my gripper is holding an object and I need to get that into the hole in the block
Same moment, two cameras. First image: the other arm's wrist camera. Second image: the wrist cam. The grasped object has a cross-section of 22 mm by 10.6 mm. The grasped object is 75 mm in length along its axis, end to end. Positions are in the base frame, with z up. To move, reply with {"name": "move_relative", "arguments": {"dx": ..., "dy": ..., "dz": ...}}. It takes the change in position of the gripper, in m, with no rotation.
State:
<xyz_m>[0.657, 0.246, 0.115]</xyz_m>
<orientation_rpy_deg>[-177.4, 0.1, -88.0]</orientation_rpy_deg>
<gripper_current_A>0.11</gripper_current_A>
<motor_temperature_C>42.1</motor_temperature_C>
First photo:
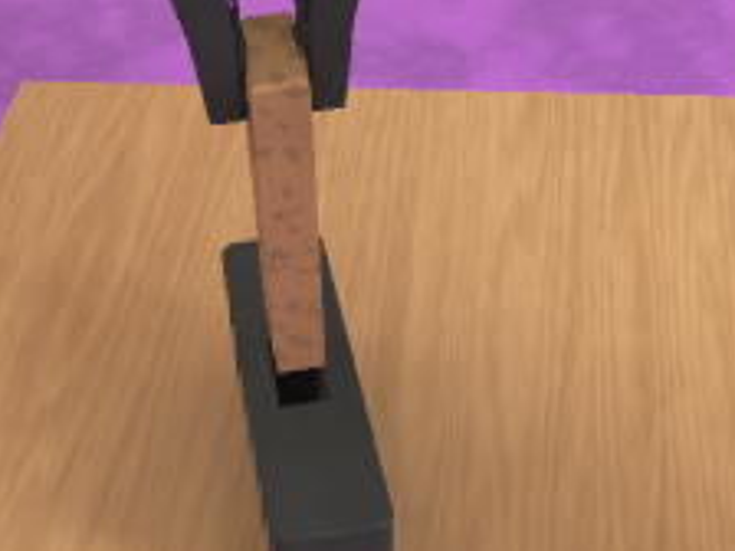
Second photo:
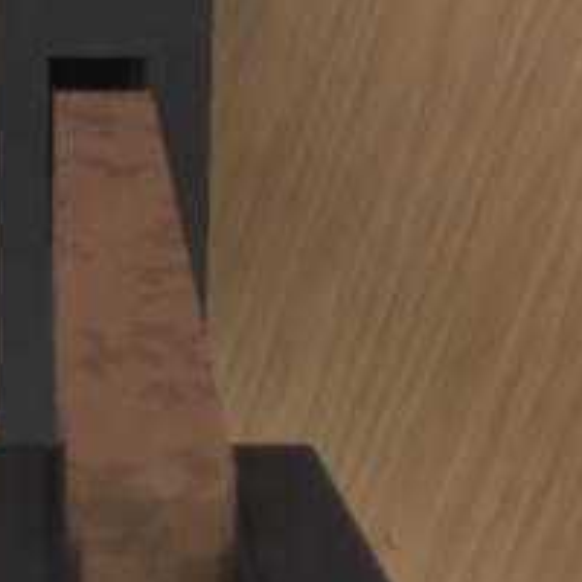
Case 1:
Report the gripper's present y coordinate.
0.246

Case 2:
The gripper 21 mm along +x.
{"name": "move_relative", "arguments": {"dx": 0.021, "dy": 0.000, "dz": 0.000}}
